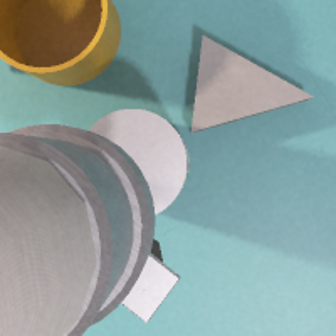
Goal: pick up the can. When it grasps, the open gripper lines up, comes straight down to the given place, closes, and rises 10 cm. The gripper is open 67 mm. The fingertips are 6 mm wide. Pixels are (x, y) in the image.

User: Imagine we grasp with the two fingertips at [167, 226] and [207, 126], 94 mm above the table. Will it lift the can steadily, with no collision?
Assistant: No.
